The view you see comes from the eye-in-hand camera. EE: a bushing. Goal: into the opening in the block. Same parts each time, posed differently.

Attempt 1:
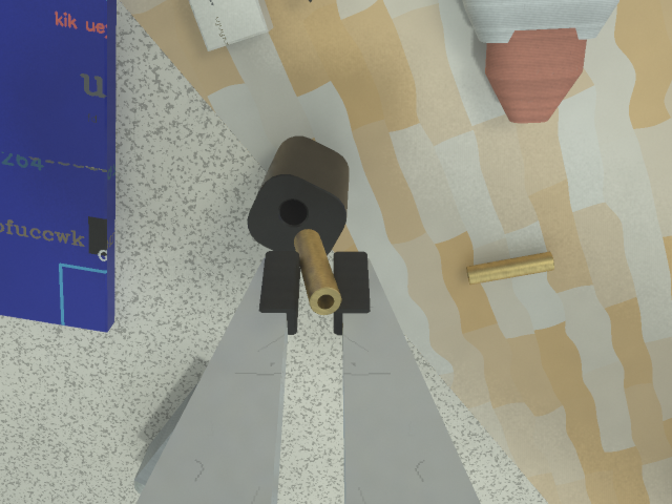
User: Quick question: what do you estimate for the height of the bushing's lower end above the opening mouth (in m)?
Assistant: 0.0180

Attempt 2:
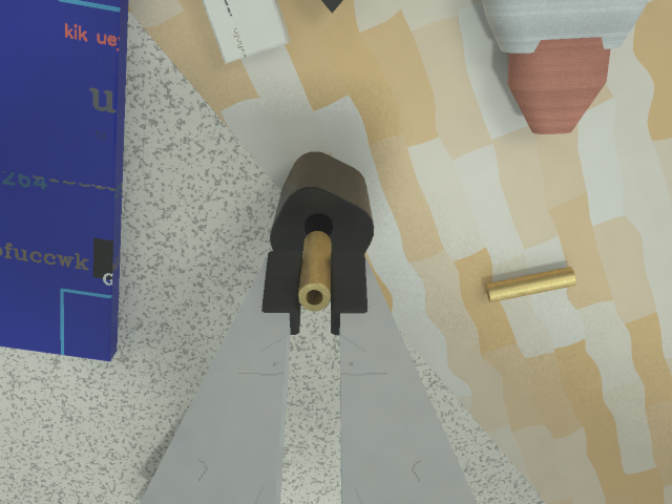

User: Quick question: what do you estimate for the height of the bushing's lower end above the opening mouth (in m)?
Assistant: 0.0104

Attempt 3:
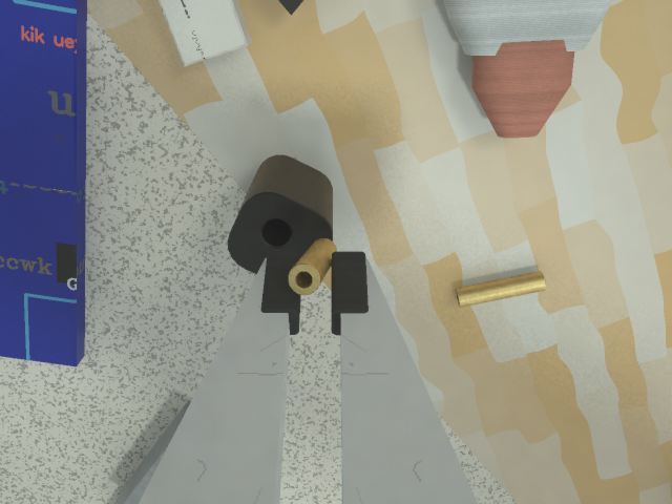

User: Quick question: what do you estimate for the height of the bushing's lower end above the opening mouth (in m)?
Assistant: 0.0080

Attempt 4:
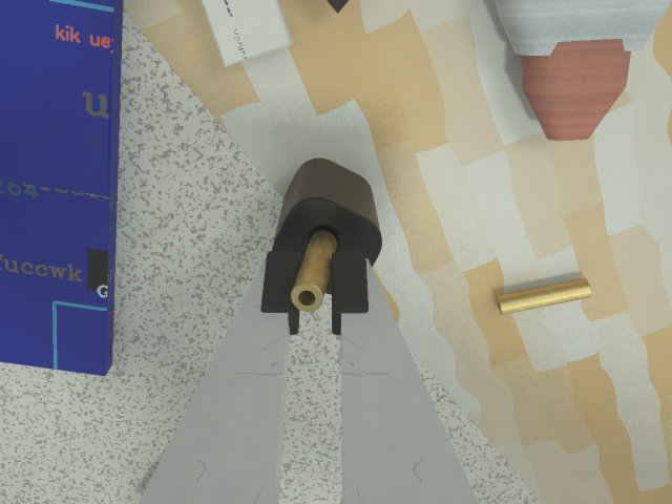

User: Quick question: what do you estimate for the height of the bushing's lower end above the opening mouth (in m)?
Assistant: 0.0019

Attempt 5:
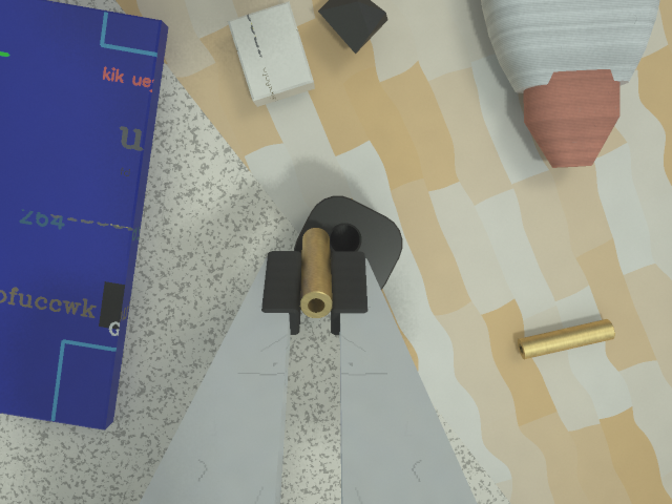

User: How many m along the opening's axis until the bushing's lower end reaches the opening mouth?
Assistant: Can't tell exactly from nearly end-on: roughly 0.0020 to 0.0170 m. A look from the side would help.

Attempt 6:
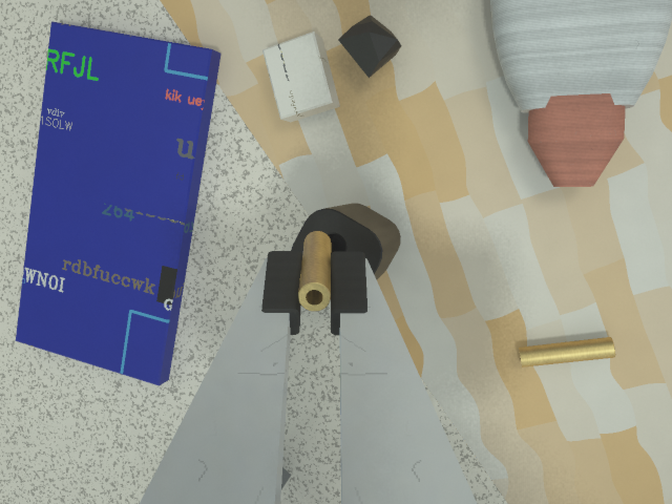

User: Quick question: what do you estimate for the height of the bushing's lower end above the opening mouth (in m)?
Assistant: 0.0253

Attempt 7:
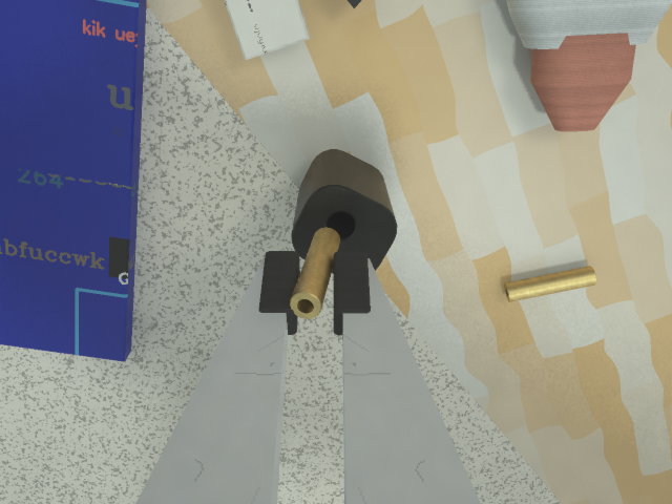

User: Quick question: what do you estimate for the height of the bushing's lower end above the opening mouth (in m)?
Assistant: 0.0089

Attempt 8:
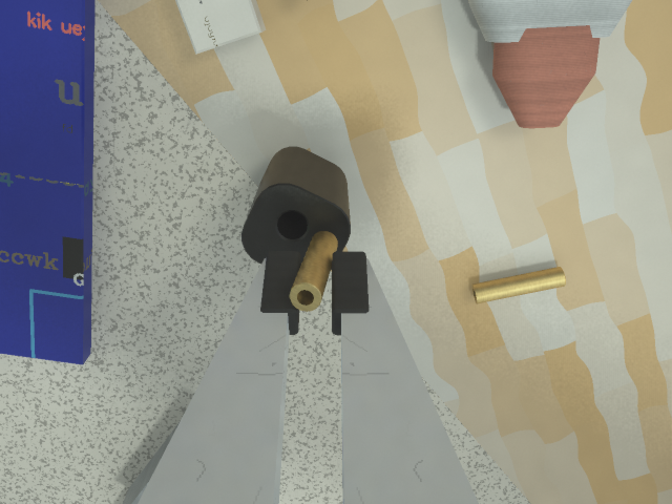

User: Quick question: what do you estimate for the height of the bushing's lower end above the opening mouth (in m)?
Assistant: 0.0039
